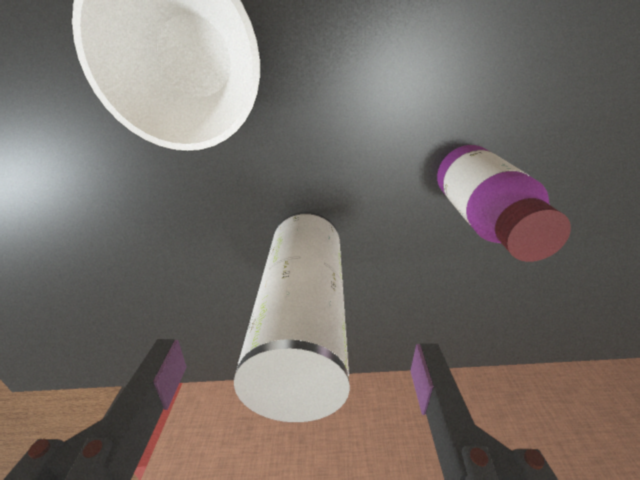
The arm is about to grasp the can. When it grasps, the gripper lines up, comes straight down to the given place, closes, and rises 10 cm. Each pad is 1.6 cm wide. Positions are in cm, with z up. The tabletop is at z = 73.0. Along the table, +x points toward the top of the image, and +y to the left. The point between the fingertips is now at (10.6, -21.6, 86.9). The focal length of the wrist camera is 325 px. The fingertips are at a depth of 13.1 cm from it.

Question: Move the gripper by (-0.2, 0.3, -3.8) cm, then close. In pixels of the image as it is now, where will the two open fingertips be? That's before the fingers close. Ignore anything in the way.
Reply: (206, 295) and (389, 298)

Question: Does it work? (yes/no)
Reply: no

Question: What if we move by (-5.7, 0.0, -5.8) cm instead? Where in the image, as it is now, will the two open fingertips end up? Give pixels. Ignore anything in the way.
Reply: (235, 342) and (379, 344)

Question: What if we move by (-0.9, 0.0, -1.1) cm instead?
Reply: (196, 348) and (404, 351)

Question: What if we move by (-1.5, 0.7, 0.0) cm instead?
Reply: (175, 377) and (392, 381)

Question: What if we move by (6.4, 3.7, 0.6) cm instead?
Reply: (0, 218) and (319, 222)

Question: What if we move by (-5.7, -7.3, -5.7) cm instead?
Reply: (348, 344) and (494, 347)

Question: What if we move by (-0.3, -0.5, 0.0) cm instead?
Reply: (196, 358) and (424, 362)

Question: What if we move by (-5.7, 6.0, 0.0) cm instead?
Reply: (86, 430) and (273, 434)

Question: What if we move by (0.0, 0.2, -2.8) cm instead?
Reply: (201, 307) and (396, 310)
